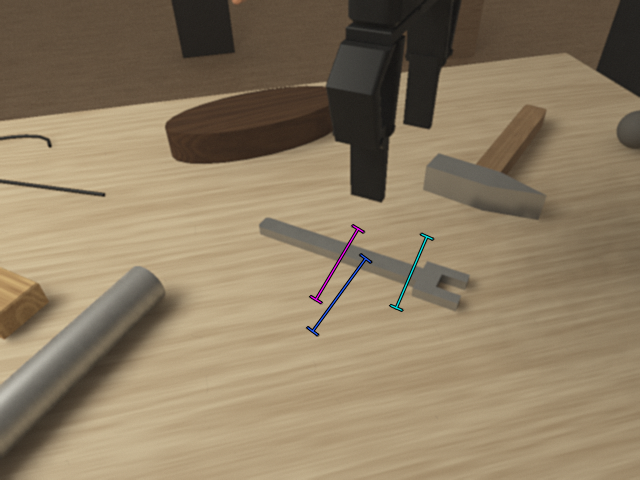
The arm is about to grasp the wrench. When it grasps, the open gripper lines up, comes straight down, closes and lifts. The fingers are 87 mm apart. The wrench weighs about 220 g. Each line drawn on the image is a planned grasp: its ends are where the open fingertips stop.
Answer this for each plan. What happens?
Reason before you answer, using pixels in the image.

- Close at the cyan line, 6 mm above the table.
Open fingertips: [396, 307] and [426, 236]
Way in: clear.
The fingers overlap it by 3 mm from their tips.
Width at the pads: 32 mm
Once gripped, the pads press on it head-on.
Weight: about 220 g
Center of mass: [363, 259], 43 mm horizontally from the middle of where it's gripped
The pads can hold that.
Answer: It's held firmly, and lifts cleanly.
